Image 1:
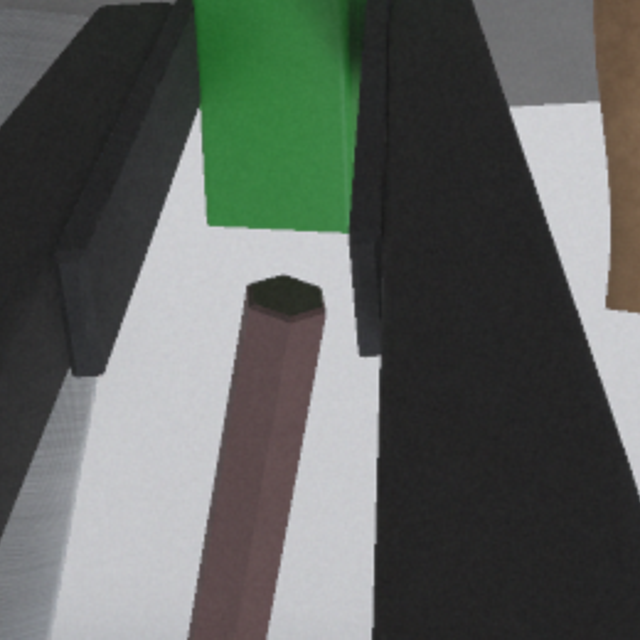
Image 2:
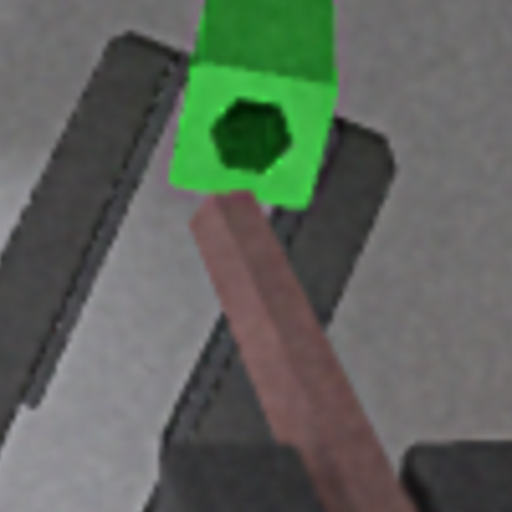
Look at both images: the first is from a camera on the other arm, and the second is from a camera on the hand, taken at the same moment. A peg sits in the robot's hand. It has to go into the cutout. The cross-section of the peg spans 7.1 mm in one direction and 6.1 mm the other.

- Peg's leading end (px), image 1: (287, 294)
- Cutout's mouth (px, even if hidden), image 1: (300, 201)
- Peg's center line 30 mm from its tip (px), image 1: (231, 609)
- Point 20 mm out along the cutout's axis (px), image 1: (310, 420)
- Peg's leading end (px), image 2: (227, 221)
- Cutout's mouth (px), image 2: (251, 137)
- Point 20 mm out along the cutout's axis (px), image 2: (243, 223)
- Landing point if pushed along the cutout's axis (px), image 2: (229, 199)
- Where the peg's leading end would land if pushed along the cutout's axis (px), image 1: (284, 231)
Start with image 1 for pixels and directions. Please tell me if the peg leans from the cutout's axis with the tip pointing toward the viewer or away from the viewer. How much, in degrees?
Toward, 5°
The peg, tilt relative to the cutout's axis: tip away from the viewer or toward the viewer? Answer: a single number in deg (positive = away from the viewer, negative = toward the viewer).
-5
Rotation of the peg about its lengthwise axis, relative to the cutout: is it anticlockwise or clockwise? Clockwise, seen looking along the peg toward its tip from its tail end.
Anticlockwise
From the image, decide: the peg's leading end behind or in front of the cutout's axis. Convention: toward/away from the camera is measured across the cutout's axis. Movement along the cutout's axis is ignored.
In front
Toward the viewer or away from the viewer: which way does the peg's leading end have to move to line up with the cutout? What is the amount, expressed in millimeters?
Away, 6.0 mm
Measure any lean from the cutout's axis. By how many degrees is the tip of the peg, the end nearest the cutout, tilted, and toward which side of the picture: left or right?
11° to the right
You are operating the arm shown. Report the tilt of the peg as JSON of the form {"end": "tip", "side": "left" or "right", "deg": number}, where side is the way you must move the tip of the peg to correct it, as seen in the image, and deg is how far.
{"end": "tip", "side": "left", "deg": 11}
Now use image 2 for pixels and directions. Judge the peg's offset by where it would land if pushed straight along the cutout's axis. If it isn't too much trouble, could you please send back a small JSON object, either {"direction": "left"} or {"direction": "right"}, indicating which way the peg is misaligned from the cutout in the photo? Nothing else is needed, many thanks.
{"direction": "left"}
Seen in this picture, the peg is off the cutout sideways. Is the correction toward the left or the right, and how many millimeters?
Toward the right, 1.4 mm
